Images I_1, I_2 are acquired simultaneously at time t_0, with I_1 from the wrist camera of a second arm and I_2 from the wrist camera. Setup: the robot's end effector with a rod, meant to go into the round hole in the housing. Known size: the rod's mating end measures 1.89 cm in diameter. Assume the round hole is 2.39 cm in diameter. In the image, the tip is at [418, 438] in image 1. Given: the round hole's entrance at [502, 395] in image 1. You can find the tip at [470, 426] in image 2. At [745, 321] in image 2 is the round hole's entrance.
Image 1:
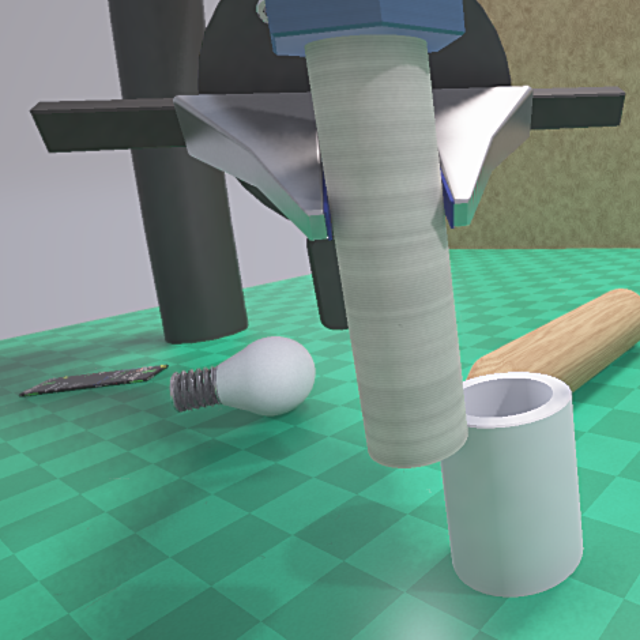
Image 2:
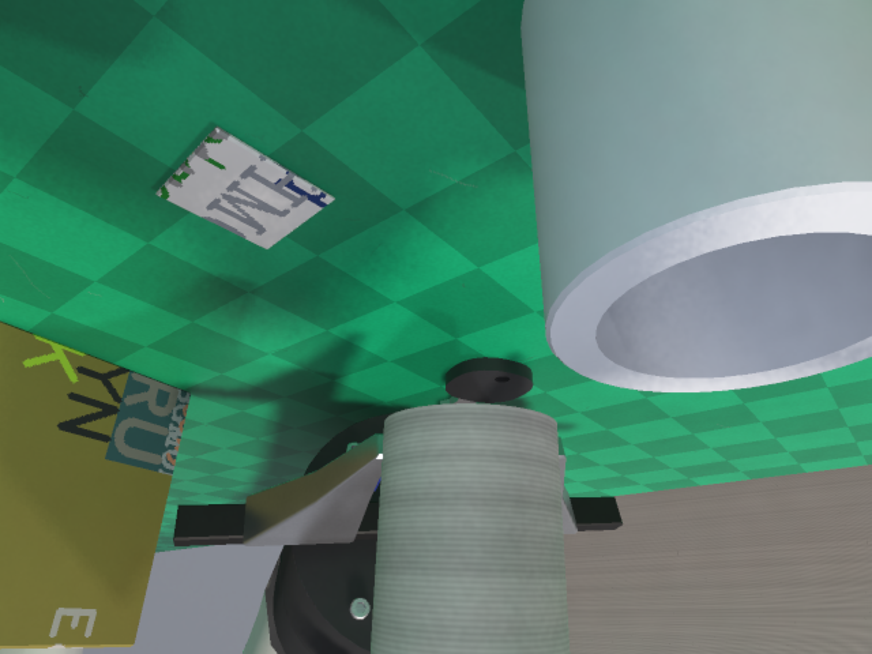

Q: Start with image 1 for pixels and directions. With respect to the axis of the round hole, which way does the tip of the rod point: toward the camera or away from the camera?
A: away

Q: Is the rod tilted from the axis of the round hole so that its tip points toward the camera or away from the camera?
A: away

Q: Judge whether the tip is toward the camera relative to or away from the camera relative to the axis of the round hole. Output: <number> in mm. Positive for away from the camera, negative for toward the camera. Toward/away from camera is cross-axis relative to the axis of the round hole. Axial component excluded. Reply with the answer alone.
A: -22.7

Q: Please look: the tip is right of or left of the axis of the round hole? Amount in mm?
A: left, 18.5 mm

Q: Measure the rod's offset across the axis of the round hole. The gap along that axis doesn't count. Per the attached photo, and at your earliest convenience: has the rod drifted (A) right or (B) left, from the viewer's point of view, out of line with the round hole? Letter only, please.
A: B
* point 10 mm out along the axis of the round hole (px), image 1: [498, 355]
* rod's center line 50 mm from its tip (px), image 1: [383, 174]
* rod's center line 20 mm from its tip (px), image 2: [469, 628]
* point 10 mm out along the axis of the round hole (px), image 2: [777, 440]
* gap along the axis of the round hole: 2.8 mm
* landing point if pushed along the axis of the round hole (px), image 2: [469, 402]
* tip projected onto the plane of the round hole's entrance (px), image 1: [420, 452]
